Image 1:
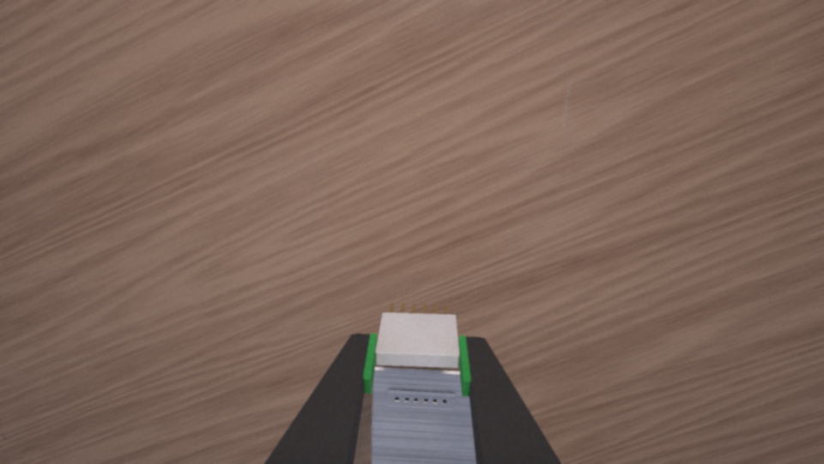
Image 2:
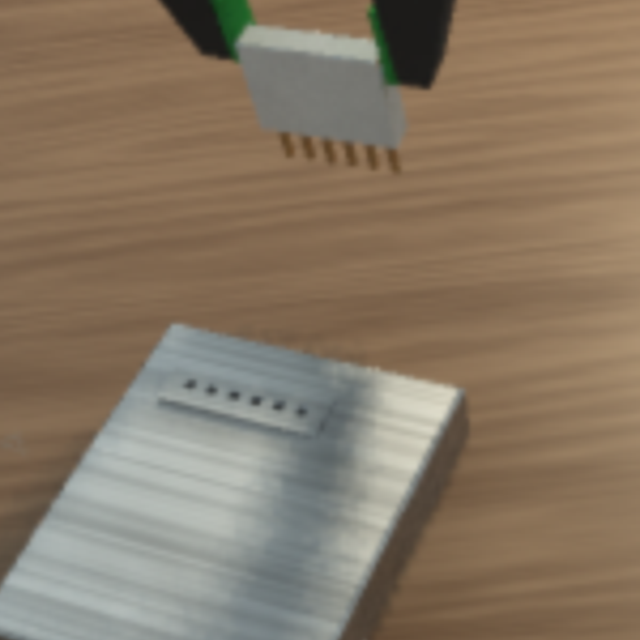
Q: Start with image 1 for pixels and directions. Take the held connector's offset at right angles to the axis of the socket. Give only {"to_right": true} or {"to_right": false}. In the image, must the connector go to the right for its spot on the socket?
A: {"to_right": true}
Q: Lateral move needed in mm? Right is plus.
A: 0.9 mm
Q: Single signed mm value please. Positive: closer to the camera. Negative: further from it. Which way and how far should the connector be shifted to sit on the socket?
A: -42.1
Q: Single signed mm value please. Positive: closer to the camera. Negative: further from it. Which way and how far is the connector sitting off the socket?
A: 42.1
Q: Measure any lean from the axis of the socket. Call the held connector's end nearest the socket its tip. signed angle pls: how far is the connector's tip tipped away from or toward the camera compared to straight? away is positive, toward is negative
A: -9°
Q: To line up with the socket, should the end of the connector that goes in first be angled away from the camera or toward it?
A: away
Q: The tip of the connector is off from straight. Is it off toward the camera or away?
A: toward
